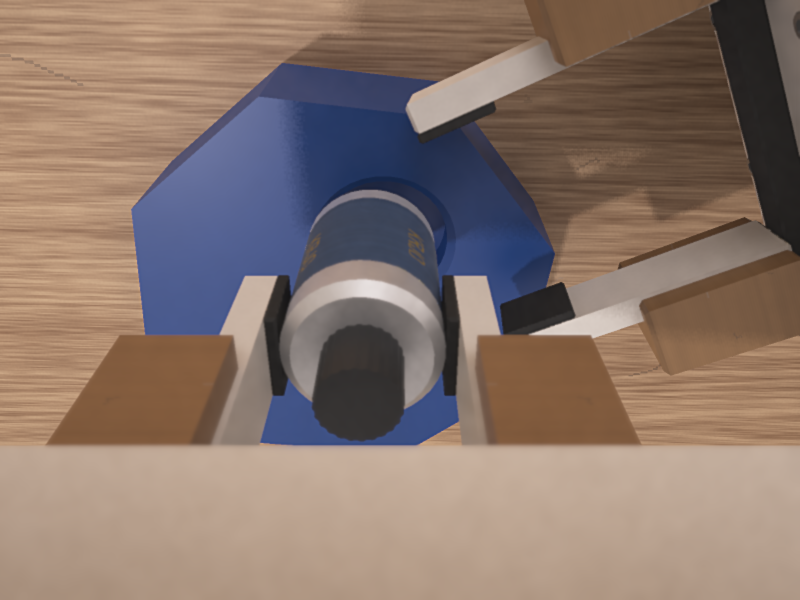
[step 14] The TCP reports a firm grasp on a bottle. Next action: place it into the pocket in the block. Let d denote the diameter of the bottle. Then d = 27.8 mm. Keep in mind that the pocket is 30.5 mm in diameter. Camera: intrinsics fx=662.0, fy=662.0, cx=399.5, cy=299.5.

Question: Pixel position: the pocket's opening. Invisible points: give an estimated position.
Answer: (384, 243)

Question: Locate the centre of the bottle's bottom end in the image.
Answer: (371, 245)

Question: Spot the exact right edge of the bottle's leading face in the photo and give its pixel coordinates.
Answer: (425, 249)

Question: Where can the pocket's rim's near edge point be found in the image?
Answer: (388, 184)

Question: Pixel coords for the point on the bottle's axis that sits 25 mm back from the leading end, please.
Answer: (367, 302)

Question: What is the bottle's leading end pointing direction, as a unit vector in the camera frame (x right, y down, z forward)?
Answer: [0.00, -0.50, 0.87]

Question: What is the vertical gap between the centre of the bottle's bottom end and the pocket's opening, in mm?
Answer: 11.7

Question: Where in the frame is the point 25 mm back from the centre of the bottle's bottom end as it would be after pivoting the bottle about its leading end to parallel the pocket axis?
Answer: (366, 306)

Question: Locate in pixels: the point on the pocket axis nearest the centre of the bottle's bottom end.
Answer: (383, 267)

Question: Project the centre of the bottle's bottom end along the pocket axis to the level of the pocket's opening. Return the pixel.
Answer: (374, 223)

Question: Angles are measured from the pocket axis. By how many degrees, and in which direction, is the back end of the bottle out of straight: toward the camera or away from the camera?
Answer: 2.2°, toward the camera

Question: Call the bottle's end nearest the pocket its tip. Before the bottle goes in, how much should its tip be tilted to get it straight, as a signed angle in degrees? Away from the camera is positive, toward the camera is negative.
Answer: -2.2°

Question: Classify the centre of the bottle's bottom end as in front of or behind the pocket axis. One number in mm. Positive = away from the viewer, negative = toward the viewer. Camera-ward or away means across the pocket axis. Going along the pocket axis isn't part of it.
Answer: -5.3
